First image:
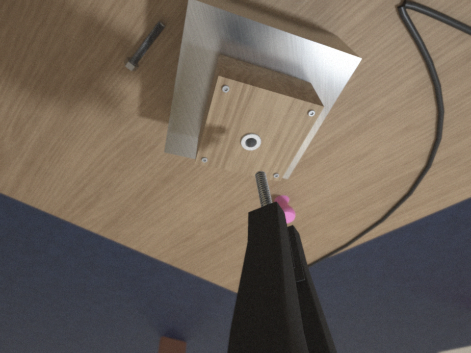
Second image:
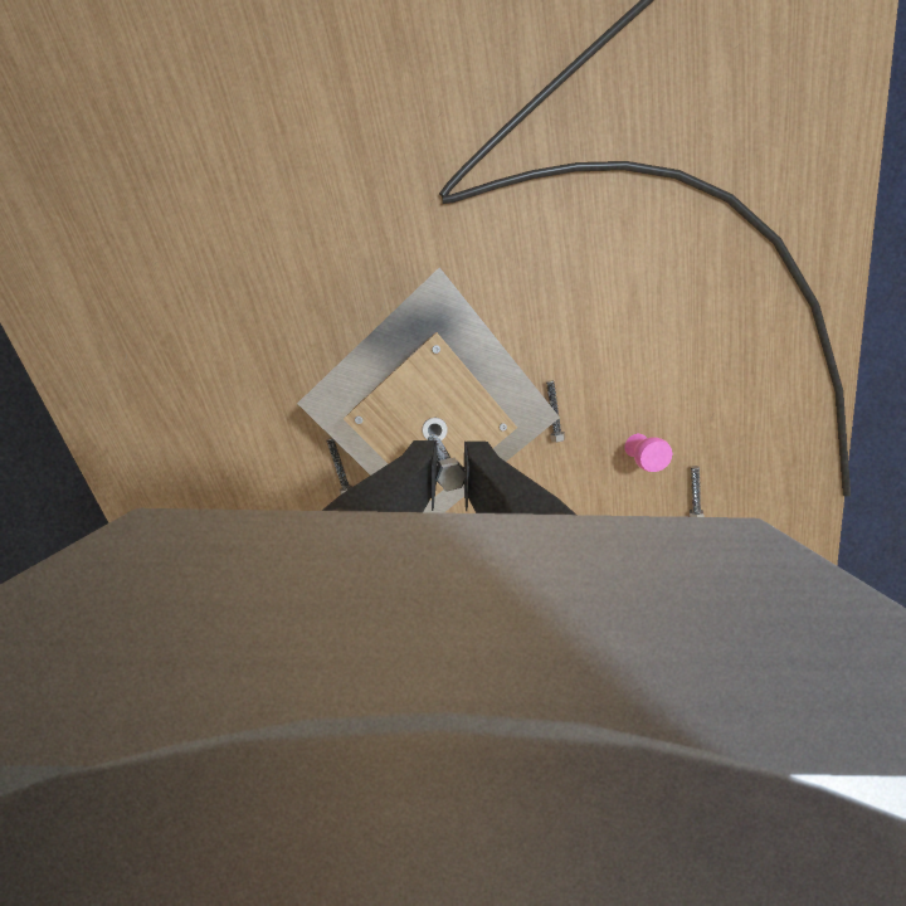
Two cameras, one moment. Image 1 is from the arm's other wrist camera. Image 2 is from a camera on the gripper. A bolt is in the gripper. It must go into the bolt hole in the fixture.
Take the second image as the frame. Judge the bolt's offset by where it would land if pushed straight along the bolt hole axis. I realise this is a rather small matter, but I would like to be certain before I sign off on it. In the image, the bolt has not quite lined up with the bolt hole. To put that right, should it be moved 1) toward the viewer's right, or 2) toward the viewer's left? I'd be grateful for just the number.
1

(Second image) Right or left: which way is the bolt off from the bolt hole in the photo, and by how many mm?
Left, 1.0 mm

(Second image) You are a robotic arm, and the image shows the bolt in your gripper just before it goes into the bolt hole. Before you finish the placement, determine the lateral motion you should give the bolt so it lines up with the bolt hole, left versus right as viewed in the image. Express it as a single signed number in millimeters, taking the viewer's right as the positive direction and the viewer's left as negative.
+1.0 mm

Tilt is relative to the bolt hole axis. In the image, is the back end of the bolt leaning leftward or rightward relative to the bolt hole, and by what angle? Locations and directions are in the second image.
Rightward, 7°

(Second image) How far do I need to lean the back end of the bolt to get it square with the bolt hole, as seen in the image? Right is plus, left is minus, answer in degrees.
-7°

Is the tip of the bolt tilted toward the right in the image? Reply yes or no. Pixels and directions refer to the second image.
no

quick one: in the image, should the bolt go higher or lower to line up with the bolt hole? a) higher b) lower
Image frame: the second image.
b

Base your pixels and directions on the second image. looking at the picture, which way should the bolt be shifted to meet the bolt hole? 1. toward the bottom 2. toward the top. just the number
1

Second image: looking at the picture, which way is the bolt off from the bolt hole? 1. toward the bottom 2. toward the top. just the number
2
